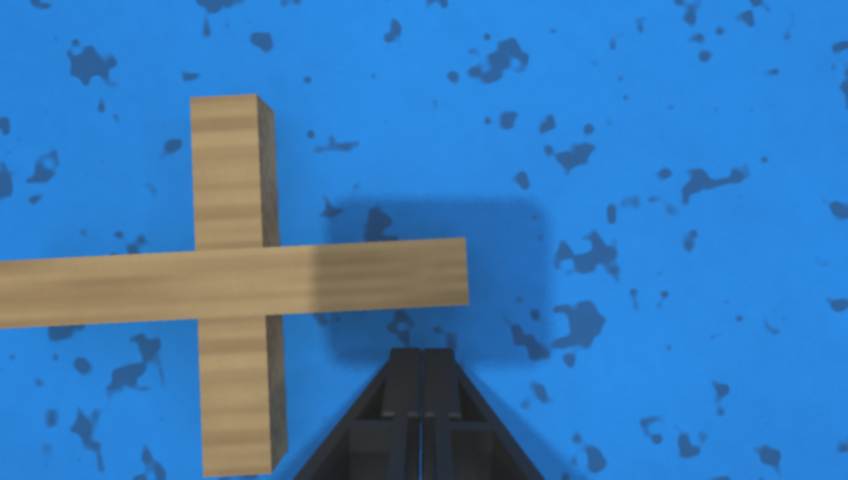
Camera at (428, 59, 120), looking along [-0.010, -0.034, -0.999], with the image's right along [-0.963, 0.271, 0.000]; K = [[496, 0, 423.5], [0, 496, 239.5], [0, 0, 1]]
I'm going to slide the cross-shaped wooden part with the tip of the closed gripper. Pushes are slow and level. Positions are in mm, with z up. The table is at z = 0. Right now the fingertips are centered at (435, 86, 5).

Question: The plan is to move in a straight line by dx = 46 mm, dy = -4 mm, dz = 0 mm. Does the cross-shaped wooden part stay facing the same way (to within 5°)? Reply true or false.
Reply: false

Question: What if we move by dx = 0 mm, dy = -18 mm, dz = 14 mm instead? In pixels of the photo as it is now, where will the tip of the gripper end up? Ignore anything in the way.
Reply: (397, 305)

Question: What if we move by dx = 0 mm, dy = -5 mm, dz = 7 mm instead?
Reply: (414, 362)

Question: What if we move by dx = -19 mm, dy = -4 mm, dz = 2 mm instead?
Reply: (498, 336)
